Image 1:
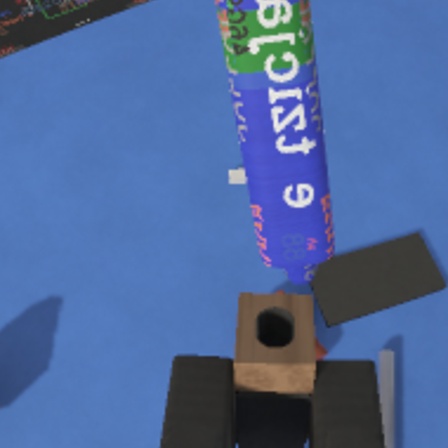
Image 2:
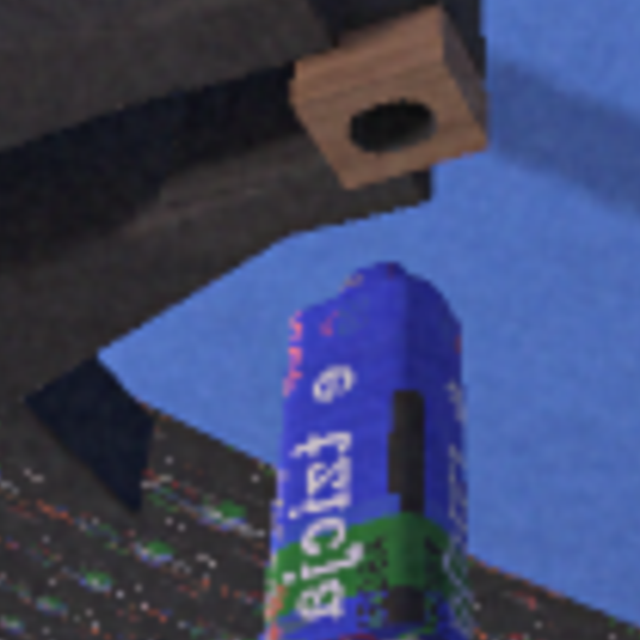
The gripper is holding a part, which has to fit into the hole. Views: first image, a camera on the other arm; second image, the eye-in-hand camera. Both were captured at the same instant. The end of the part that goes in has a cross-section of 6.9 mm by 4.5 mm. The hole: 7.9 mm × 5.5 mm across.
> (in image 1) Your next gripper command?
Tilt the part's back end 9° right and 3° toward the camera, pivoting on its leading end. Roll it 3° clockwise, as seen from its back end. Move the part 3.3 mm left and 2.3 mm away from the camera. Then slide it straight in.

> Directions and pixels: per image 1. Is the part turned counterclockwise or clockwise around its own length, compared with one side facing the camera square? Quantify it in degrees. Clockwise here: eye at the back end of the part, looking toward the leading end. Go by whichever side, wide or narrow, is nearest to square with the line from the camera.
clockwise, 1°
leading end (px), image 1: [301, 271]
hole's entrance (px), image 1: [275, 327]
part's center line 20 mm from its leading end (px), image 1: [283, 144]
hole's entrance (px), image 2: [392, 127]
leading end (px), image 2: [378, 279]
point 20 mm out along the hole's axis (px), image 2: [390, 295]
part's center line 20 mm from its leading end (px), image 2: [372, 446]
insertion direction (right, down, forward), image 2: [-0.01, -0.60, 0.80]
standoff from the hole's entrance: 15.0 mm
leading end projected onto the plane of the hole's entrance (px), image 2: [380, 157]
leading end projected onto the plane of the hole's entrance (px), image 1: [296, 339]

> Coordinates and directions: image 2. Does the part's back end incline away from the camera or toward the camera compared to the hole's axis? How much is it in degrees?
toward, 10°

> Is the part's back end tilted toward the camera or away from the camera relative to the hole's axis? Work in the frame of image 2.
toward

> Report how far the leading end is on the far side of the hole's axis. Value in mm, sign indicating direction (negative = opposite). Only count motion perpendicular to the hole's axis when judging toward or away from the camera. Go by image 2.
3.9
